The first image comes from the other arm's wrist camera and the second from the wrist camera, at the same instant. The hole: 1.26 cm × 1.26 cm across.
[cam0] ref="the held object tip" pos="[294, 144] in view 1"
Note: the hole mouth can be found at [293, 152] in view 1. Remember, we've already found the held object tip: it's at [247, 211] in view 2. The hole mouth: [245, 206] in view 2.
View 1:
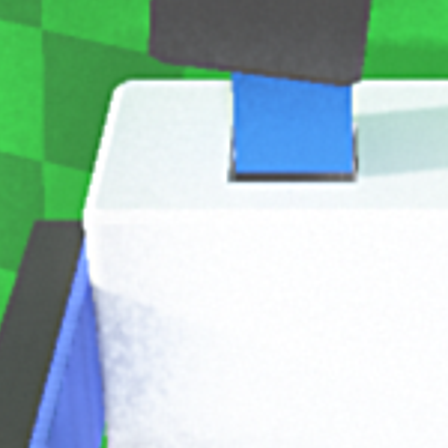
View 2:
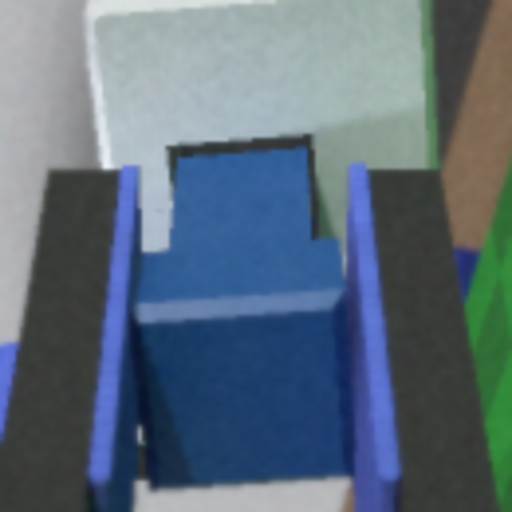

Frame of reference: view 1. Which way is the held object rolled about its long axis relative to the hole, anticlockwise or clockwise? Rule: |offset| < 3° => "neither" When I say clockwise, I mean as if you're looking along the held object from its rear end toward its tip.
neither
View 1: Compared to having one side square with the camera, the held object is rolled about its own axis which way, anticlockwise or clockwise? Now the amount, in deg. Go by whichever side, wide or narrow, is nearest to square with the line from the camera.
1° clockwise
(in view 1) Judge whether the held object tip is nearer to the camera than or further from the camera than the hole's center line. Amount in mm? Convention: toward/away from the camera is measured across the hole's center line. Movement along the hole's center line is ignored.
0 mm
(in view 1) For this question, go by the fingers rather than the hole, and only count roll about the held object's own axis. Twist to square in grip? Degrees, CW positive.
+5°
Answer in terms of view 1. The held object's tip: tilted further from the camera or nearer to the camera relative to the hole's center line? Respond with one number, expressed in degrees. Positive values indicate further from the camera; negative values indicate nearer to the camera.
0
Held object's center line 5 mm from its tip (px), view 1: [293, 98]
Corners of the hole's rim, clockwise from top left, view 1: [232, 122], [356, 122], [358, 184], [226, 184]
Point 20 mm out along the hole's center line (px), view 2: [243, 311]
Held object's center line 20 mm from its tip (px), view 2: [245, 316]
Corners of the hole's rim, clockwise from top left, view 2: [166, 145], [312, 134], [323, 266], [180, 277]
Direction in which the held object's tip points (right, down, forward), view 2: [0.01, -0.44, 0.90]
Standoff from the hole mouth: 1 mm
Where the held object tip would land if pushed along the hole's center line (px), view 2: [247, 208]
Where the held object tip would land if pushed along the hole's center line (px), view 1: [294, 151]
